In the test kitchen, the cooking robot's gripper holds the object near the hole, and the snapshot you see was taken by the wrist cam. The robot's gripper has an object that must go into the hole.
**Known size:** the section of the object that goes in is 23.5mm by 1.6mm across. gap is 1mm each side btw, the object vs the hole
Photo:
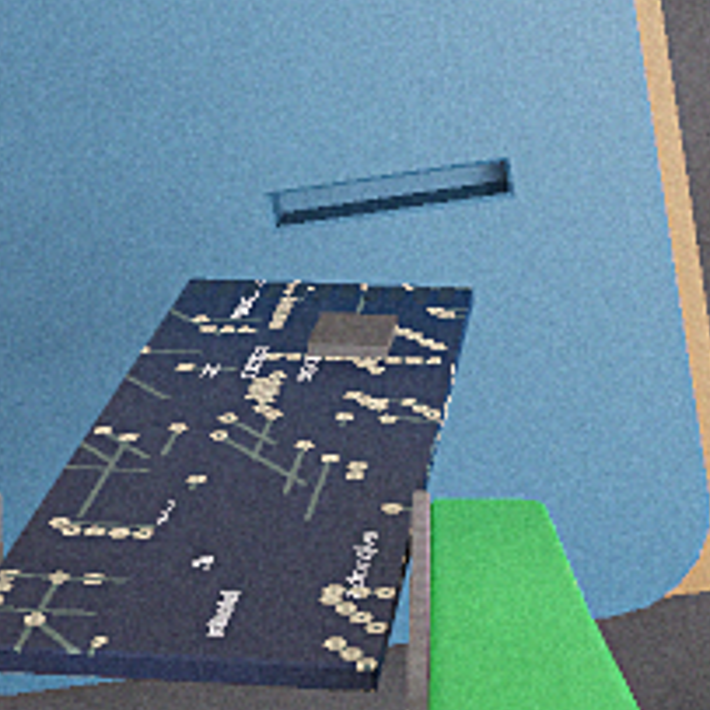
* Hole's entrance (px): [389, 195]
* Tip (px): [331, 291]
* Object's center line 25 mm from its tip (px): [277, 409]
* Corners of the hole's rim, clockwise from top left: [269, 197], [504, 162], [509, 194], [275, 228]
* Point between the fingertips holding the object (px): [207, 527]
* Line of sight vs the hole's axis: 16.6 degrees
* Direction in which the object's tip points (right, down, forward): [0.10, -0.18, 0.98]
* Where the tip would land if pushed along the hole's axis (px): [378, 139]
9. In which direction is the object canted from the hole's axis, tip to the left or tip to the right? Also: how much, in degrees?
2.7 degrees right
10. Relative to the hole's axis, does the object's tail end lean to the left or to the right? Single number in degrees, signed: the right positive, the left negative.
-2.7
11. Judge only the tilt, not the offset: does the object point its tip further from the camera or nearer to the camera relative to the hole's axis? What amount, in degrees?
1.4 degrees nearer
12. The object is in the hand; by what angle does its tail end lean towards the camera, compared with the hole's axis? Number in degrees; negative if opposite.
-1.4
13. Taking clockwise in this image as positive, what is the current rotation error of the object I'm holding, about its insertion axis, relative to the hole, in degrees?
+9.4°
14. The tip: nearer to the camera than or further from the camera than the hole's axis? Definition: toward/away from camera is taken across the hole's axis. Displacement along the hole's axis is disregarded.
Nearer
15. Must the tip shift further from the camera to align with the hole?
Yes
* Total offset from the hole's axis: 6 mm
